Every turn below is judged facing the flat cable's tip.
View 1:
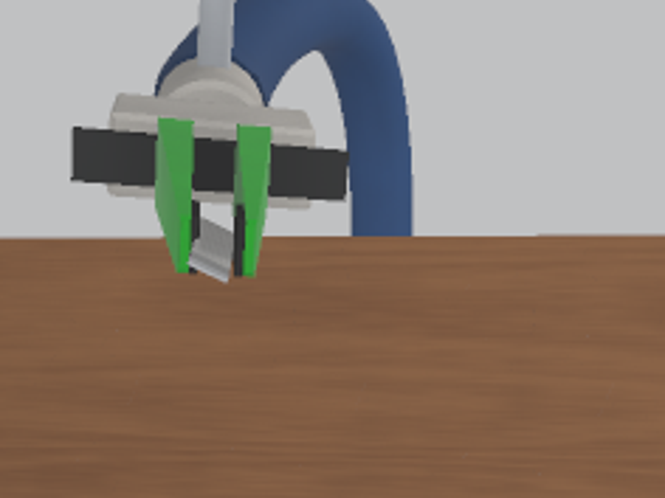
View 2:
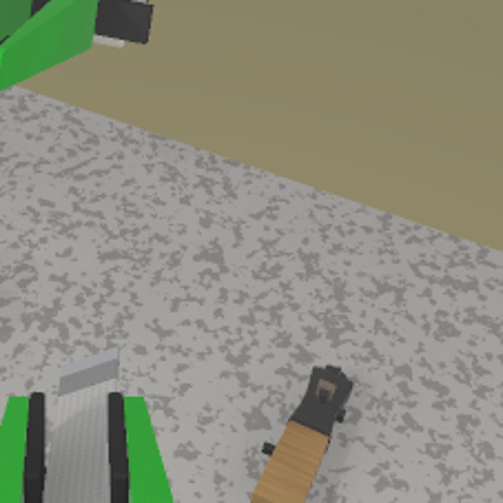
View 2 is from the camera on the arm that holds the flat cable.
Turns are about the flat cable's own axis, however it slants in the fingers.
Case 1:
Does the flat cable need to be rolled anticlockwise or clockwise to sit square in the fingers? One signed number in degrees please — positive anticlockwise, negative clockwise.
23.2
